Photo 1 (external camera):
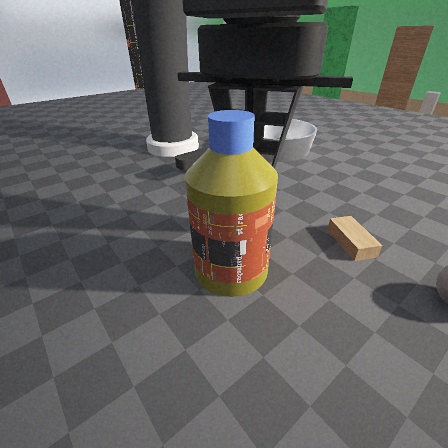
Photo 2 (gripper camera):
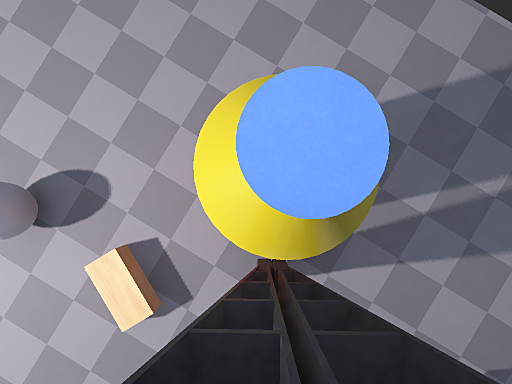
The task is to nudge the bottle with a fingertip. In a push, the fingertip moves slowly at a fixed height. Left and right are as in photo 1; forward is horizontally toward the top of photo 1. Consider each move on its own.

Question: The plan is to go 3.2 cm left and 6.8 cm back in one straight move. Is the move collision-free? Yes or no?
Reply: No

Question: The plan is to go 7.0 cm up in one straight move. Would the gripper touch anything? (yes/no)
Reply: no
